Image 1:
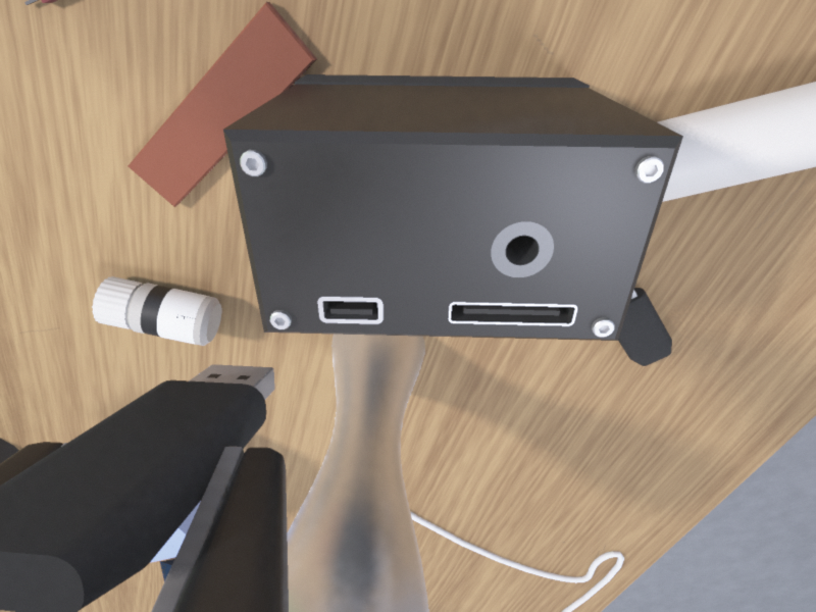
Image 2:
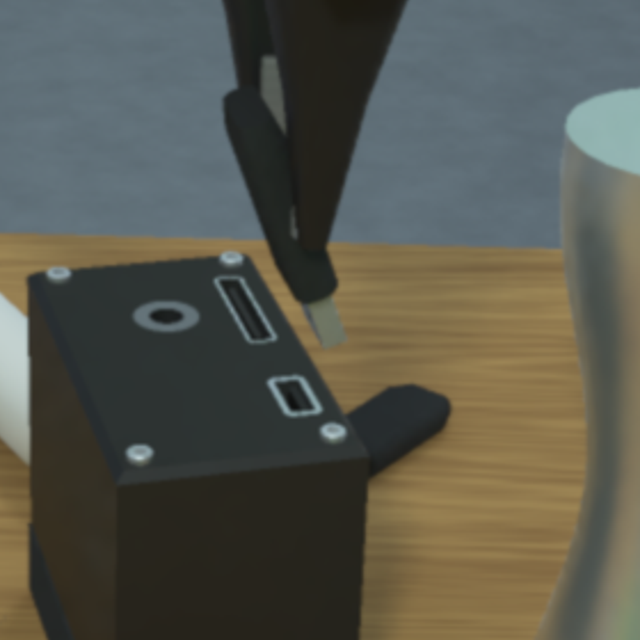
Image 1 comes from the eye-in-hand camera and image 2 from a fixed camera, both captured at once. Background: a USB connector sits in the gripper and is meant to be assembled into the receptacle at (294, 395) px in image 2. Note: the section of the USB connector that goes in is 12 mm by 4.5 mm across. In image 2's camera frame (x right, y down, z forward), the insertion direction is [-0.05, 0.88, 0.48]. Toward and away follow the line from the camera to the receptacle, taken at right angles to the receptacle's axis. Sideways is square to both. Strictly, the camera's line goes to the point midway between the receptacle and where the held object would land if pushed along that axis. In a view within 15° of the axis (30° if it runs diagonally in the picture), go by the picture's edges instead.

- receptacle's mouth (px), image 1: (350, 310)
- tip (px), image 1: (243, 376)
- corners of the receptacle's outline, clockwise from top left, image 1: (322, 300), (377, 301), (378, 320), (324, 318)
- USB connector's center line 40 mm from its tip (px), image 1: (77, 521)
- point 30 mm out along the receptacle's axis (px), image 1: (327, 406)
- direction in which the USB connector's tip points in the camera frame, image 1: [0.08, -0.22, 0.97]
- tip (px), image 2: (326, 329)
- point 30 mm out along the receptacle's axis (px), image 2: (300, 250)
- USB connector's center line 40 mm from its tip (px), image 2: (260, 144)
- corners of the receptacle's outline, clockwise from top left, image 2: (272, 381), (298, 378), (316, 410), (290, 413)
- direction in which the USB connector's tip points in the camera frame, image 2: [0.26, 0.76, 0.60]
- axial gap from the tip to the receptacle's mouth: 22.7 mm
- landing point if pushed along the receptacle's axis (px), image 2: (321, 440)
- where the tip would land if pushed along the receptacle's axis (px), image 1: (276, 309)
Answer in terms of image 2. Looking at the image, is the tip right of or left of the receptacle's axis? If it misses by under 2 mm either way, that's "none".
right
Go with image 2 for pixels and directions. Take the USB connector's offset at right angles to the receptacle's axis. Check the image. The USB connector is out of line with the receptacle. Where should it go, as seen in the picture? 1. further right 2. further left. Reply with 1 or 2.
2
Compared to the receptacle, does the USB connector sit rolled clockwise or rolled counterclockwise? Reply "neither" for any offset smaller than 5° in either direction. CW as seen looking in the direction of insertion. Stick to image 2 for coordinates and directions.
neither
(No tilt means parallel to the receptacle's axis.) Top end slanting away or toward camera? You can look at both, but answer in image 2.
toward
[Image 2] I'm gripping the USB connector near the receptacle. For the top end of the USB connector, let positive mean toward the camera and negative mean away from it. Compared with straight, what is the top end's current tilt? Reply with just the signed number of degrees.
9
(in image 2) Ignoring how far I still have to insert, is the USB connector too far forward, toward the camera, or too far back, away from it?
It's too far forward.
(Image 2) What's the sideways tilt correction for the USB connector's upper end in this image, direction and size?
Right, 18°
